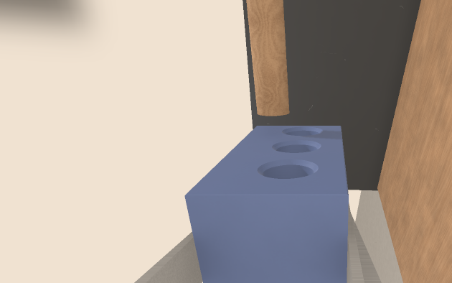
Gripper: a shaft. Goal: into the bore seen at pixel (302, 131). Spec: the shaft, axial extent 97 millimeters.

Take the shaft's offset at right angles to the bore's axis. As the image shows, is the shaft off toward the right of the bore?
No
